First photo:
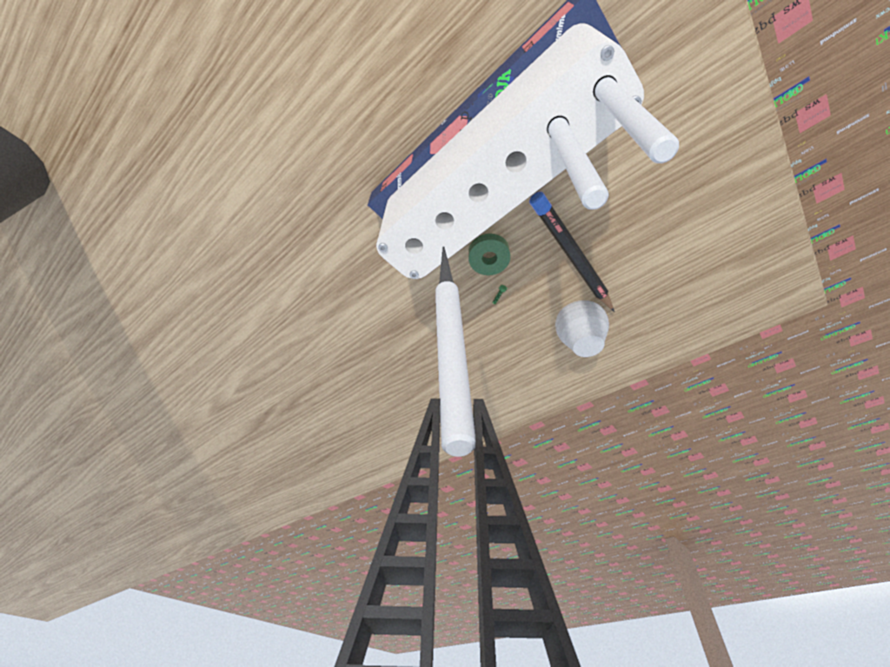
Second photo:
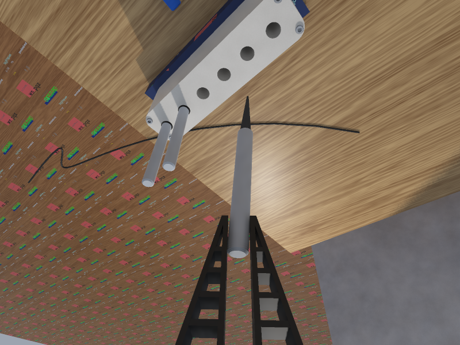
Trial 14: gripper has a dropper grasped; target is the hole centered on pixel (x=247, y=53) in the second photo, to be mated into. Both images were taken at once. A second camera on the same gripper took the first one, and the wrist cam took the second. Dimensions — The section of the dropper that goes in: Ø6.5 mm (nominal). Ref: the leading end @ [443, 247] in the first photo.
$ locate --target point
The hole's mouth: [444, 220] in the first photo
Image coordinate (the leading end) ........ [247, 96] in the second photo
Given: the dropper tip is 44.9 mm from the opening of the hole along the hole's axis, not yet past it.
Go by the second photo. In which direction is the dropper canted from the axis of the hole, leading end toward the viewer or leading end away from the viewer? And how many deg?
toward, 4.8 degrees
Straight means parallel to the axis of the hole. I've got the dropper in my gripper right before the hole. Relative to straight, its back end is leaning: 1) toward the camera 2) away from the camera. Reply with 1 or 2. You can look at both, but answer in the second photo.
2
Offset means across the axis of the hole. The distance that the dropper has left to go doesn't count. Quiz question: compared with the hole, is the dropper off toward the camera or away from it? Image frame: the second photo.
Away from it
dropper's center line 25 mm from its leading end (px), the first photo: [445, 275]
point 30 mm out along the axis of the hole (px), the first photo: [443, 250]
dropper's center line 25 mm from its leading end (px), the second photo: [246, 120]
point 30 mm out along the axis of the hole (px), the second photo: [248, 70]
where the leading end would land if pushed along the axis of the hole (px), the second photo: [246, 68]
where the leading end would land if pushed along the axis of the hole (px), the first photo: [445, 201]
